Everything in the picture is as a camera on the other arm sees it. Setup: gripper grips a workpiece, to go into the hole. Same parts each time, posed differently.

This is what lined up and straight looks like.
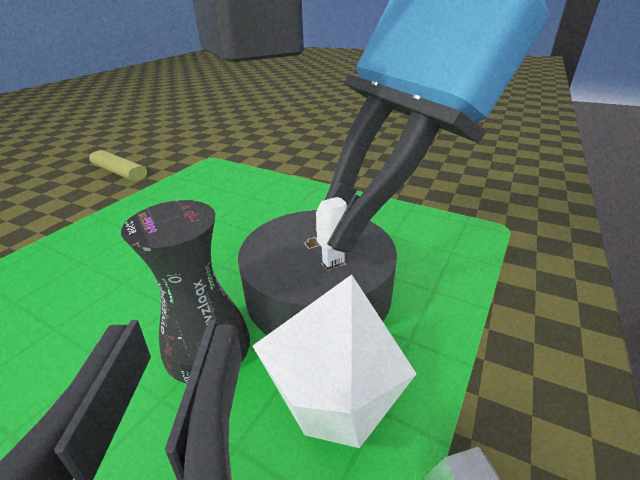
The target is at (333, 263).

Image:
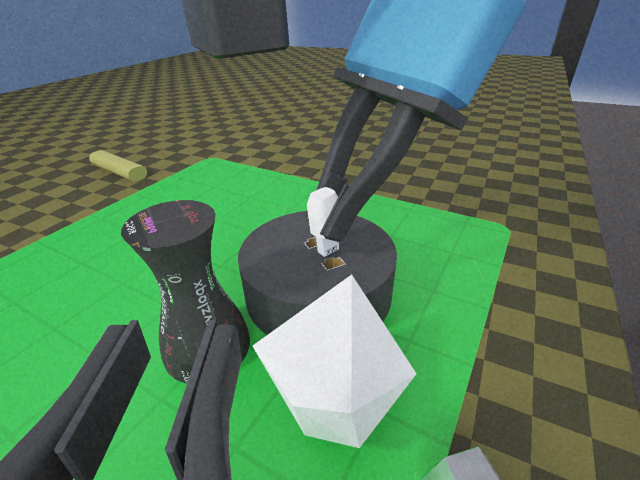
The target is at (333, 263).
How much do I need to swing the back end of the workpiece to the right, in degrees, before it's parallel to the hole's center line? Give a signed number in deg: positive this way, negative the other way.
+4
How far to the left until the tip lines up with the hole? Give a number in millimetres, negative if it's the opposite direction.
-2.9
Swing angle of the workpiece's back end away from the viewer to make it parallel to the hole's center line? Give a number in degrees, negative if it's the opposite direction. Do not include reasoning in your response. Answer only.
0
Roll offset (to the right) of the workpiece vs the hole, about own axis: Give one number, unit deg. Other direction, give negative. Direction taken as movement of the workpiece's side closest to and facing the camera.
+10
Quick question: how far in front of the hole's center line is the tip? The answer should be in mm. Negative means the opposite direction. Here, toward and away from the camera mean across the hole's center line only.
-8.7
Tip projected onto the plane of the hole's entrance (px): (328, 255)
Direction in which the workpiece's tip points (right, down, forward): [0.10, 0.81, 0.58]

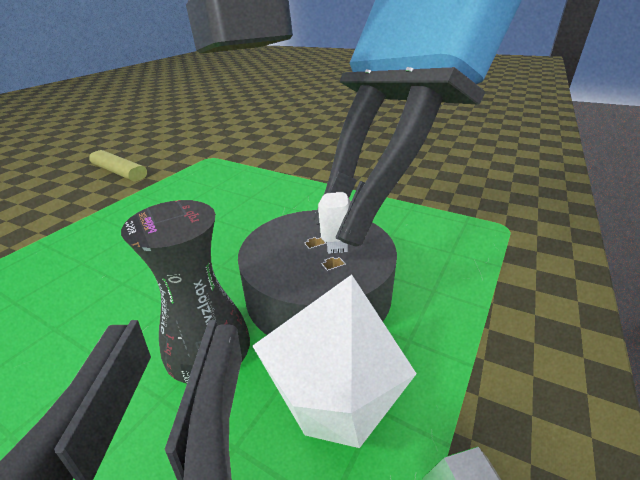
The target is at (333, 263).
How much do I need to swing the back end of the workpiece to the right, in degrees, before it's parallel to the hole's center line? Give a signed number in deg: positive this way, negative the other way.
+2
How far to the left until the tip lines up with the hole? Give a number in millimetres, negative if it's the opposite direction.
+2.3
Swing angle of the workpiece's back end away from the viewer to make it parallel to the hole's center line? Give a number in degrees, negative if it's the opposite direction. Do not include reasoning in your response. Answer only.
+16
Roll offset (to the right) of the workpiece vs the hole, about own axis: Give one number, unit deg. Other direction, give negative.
-24
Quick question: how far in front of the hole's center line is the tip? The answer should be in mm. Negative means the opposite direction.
-1.0
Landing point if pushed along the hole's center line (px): (337, 262)
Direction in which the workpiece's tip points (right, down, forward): [0.07, 0.62, 0.78]

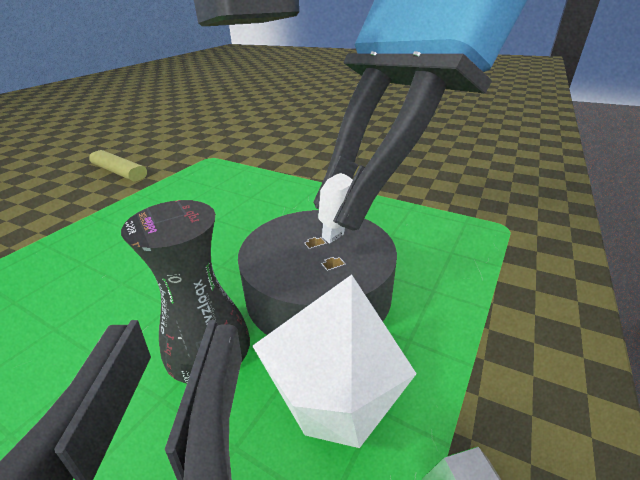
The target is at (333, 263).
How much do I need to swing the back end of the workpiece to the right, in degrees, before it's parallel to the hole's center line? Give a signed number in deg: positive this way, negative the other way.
-5
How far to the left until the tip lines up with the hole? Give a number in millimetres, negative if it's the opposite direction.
-0.3
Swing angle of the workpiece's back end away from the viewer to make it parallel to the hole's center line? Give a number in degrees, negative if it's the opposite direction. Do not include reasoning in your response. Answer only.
+12
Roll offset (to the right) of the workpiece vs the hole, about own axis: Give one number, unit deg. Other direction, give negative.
+16
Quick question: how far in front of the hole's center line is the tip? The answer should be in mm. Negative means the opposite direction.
-4.1
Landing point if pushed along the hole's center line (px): (332, 259)
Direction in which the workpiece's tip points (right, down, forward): [-0.06, 0.67, 0.74]

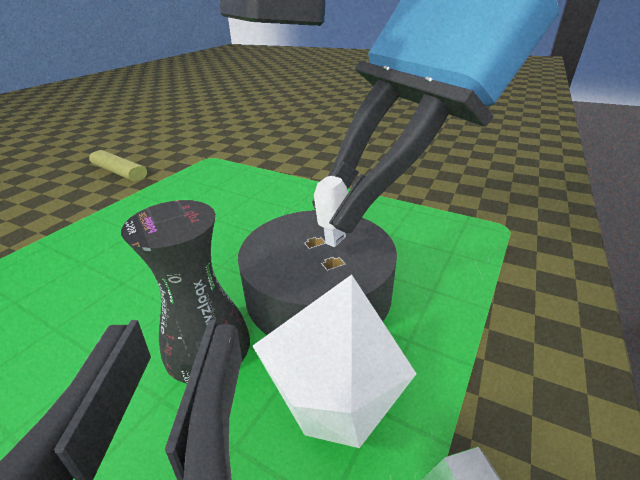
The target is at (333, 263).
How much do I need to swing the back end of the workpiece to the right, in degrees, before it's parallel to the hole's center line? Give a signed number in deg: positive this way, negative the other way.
+5
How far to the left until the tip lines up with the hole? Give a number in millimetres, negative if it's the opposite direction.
+1.5
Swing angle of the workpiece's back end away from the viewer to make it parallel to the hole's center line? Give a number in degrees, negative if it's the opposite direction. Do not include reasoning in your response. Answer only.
+4
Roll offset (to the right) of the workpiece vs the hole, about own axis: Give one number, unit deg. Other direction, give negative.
+24
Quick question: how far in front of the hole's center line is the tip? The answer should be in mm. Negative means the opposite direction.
-8.3
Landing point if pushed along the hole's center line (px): (335, 255)
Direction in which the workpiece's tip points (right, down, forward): [0.12, 0.77, 0.62]

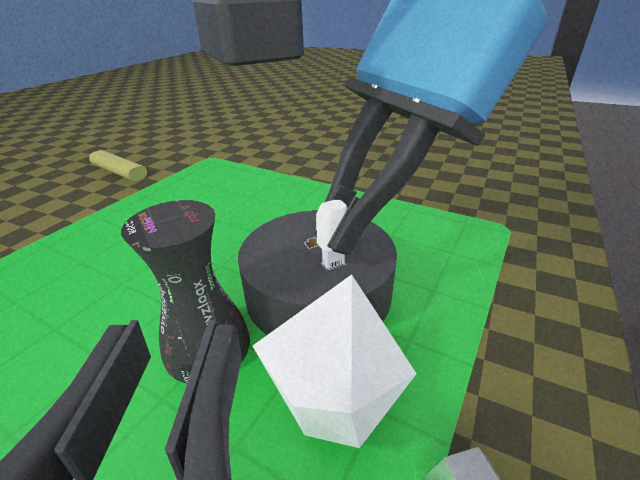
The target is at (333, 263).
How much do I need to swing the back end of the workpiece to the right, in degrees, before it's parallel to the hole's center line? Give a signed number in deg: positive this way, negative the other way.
0
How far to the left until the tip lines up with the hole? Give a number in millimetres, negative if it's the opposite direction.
0.0
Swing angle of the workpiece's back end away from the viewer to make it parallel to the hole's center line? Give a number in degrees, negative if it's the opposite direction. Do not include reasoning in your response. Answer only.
0
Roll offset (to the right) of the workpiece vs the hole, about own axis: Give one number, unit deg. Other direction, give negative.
0
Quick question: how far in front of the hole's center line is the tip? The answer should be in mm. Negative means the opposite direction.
-0.1
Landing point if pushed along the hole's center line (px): (333, 263)
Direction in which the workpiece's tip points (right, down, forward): [0.03, 0.82, 0.58]

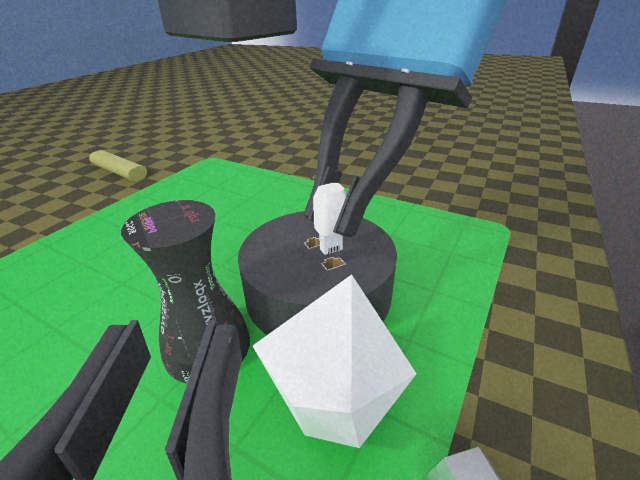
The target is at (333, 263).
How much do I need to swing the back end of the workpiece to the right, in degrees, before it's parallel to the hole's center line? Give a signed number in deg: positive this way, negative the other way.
0
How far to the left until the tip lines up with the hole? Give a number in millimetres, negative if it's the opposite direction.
-1.3
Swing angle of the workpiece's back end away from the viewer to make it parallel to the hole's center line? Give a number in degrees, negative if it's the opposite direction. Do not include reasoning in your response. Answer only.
0
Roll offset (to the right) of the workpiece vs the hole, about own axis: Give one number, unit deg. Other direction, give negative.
-2
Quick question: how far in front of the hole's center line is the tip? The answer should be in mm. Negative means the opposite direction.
-0.7
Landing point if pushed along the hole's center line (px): (331, 263)
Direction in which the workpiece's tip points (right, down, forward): [0.03, 0.82, 0.58]

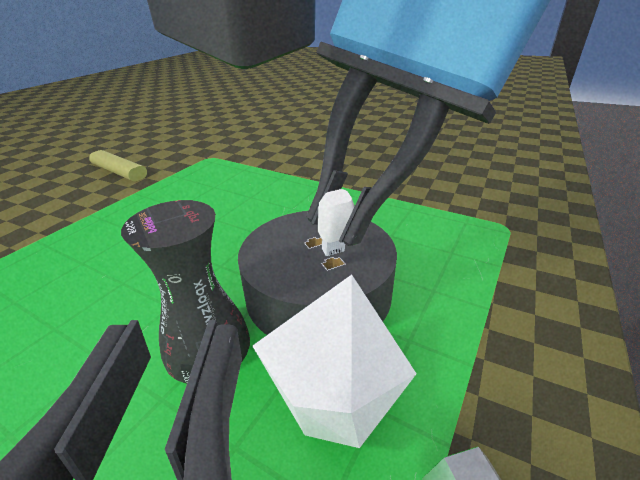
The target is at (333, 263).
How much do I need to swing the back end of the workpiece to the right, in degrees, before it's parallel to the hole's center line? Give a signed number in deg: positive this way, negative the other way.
-4
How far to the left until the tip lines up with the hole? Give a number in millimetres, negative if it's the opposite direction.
-0.2
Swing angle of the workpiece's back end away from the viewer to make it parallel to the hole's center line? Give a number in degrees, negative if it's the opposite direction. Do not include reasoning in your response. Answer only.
+12
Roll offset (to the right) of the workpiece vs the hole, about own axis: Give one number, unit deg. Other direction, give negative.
-5
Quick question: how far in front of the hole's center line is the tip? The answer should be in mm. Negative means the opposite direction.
+1.4
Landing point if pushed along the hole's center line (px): (333, 265)
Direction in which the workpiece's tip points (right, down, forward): [-0.03, 0.68, 0.74]
